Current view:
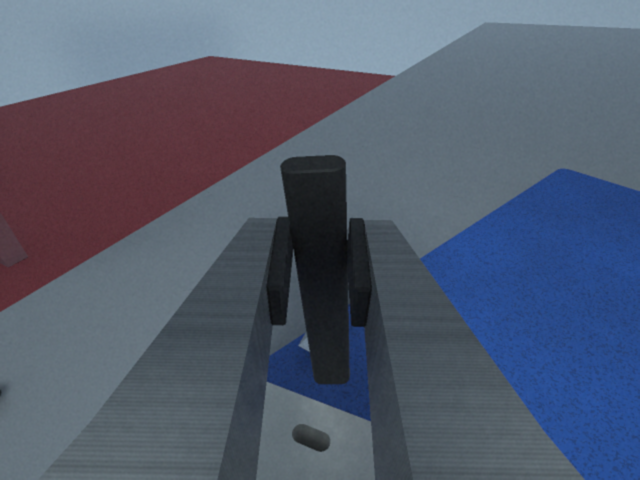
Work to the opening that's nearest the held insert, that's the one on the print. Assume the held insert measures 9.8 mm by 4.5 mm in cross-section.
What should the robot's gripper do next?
Swing the held insert's back end 3.0° right and 6.3° farther from the camera, pivoting on its bottom. Roll it 21.4° clockwise, as seen from its back end. Shift the held insert 6 mm left and 13 mm closer to the camera. Then push it straight in.

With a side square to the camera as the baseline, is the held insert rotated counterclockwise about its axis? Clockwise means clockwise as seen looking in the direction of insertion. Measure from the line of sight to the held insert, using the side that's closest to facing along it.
No

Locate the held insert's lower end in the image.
(331, 376)

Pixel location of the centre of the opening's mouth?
(311, 437)

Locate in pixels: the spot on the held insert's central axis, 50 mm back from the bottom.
(319, 241)

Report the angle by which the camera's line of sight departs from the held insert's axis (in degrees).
26.7°

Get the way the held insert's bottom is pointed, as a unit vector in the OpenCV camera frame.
[0.06, 0.73, 0.68]

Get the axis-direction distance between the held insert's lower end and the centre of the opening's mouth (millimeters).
6 mm

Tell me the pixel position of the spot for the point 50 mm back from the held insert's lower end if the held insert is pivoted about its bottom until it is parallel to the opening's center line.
(333, 222)

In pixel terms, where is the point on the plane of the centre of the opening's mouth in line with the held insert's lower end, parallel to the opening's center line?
(331, 389)
